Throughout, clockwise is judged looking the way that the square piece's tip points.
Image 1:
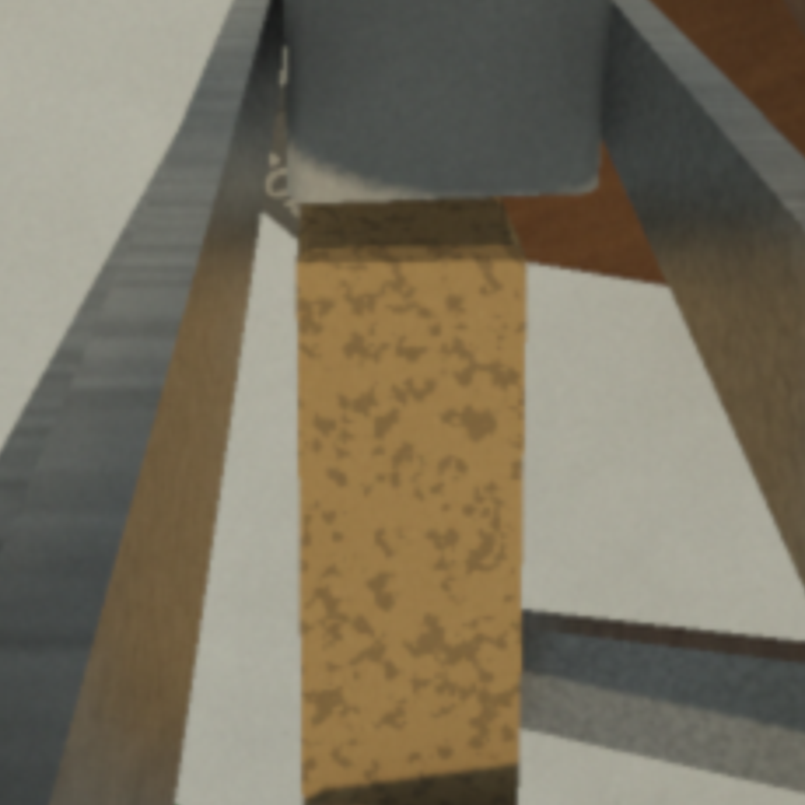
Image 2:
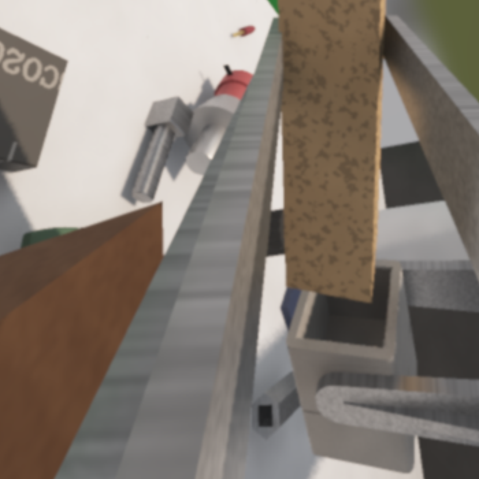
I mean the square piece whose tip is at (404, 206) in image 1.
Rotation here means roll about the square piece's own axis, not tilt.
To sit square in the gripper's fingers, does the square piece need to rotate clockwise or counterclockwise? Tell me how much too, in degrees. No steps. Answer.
Counterclockwise, 14°
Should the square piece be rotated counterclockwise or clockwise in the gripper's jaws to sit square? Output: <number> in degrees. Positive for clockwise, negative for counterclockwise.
-14
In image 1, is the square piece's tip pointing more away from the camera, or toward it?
Toward
